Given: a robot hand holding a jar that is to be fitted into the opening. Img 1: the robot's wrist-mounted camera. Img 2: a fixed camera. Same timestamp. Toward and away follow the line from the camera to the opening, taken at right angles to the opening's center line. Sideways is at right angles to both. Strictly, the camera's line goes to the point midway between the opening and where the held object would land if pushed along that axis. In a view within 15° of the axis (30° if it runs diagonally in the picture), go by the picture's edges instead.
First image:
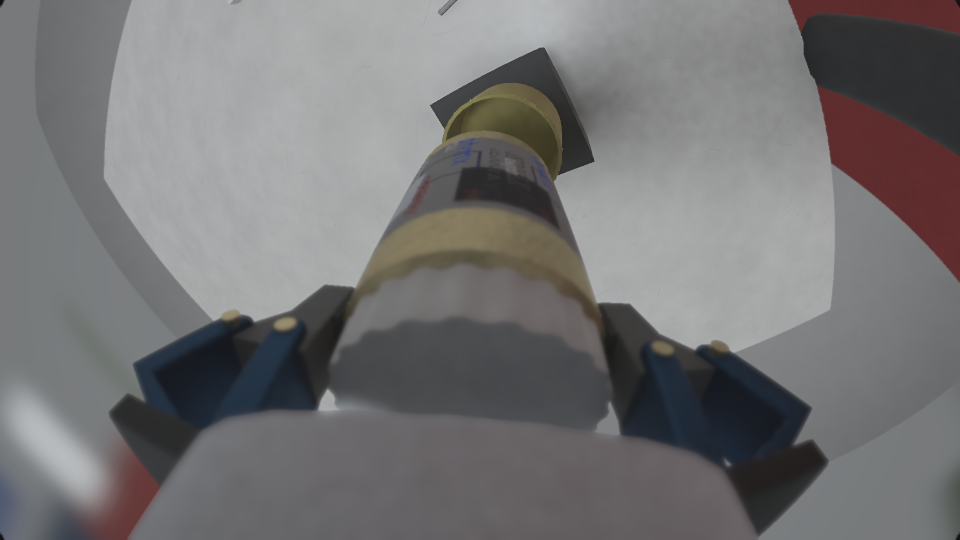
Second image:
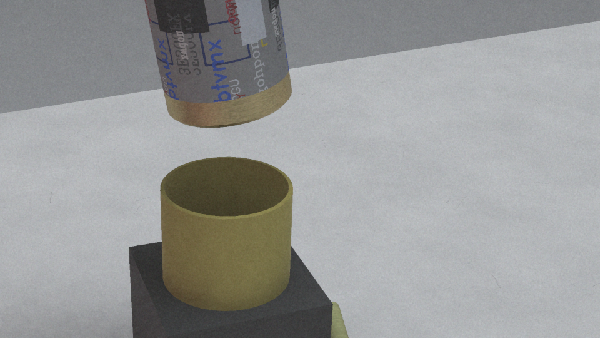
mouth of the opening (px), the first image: (500, 153)
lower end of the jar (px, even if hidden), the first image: (484, 197)
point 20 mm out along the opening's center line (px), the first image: (493, 166)
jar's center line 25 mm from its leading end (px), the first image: (482, 225)
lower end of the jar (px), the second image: (230, 102)
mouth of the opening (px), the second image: (226, 185)
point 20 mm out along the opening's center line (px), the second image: (227, 147)
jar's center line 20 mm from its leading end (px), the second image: (223, 62)
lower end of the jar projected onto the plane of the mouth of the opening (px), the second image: (230, 179)
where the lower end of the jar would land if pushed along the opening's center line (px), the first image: (499, 164)
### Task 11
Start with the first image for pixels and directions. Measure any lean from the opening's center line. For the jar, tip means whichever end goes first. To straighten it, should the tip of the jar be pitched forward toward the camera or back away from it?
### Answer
The tip should be pitched forward toward the camera.
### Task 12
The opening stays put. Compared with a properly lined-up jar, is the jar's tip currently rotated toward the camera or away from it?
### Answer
The tip is rotated 5° away from the camera.
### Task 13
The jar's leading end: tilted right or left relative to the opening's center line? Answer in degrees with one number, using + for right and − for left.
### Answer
-8
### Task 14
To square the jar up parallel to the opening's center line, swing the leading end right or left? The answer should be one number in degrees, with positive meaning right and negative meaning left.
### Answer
8
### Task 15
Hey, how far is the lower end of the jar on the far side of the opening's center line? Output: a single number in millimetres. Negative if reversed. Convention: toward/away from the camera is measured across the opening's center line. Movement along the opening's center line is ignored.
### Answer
5.8
